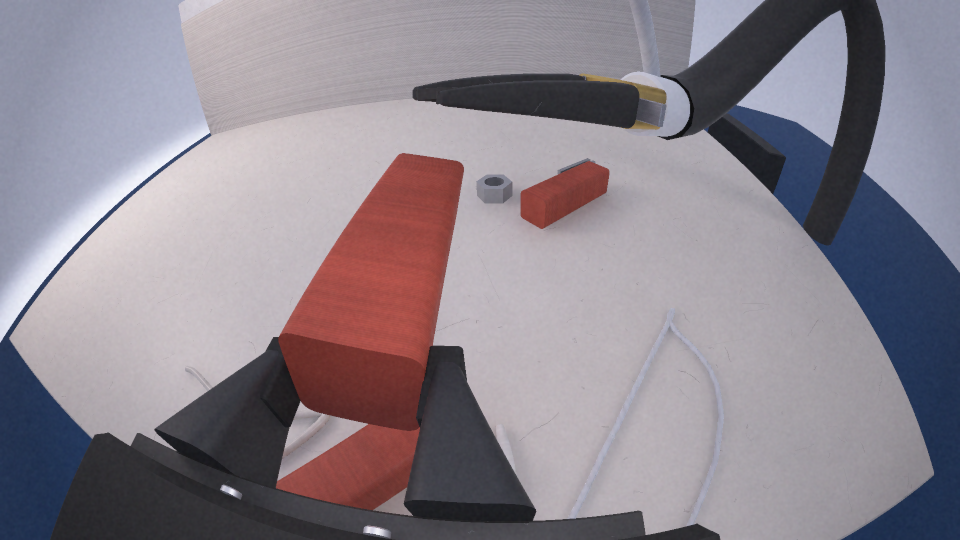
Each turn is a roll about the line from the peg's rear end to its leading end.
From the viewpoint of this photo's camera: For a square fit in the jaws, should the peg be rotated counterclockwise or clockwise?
Counterclockwise
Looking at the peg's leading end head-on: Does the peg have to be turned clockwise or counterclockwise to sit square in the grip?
Clockwise
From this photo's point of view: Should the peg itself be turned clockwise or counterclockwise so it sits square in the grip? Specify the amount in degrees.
13 deg counterclockwise
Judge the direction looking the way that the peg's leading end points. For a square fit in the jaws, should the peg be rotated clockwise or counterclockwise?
Counterclockwise
